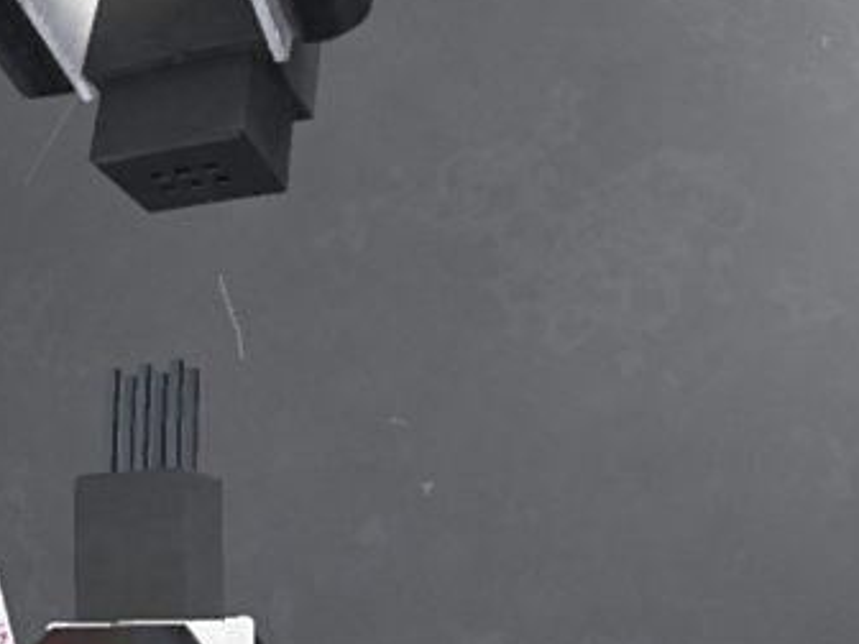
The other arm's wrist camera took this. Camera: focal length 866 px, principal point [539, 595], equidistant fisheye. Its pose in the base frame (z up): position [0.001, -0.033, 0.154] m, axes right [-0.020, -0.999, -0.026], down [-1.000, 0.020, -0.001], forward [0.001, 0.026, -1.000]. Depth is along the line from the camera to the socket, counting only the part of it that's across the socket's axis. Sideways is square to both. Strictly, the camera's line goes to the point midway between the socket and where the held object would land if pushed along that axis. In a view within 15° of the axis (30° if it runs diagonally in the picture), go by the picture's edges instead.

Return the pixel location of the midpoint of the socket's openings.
[190, 178]

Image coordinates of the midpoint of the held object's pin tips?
[153, 368]

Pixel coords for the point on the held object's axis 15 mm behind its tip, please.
[149, 584]

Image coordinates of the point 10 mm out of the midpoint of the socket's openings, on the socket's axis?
[179, 285]

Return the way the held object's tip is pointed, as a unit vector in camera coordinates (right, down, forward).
[-0.02, -1.00, -0.01]

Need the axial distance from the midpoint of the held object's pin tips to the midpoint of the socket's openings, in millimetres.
19.6 mm

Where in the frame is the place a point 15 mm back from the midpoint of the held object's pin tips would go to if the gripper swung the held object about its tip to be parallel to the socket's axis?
[149, 584]

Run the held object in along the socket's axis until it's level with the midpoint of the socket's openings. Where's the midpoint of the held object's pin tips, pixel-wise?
[177, 125]

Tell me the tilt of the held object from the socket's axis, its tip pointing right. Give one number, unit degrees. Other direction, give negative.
0

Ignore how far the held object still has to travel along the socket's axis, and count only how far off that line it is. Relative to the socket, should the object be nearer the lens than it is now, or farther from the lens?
Farther

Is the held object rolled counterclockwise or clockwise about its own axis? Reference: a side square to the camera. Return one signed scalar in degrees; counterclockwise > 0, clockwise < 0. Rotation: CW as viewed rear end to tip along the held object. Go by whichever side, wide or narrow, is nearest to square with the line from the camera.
29

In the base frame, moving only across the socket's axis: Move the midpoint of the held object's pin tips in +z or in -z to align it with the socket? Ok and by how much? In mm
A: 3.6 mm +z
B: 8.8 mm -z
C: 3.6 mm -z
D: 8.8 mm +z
B

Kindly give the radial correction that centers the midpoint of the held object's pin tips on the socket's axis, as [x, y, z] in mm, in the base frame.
[0.1, 2.6, -8.8]

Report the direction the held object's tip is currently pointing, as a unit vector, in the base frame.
[1.00, 0.00, 0.01]

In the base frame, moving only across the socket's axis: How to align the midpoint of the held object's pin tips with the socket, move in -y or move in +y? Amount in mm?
+y, 2.6 mm

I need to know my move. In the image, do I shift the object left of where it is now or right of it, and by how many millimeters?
Right of it, 1.6 mm

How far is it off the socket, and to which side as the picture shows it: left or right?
1.6 mm to the left

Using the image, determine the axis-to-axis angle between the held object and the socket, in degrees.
0°
